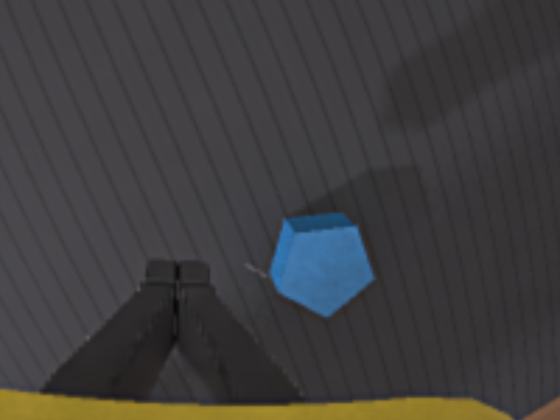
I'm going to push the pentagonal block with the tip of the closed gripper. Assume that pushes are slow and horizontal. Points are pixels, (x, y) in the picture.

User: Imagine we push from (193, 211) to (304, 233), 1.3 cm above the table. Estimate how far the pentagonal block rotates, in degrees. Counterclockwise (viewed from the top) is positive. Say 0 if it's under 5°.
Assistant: -11
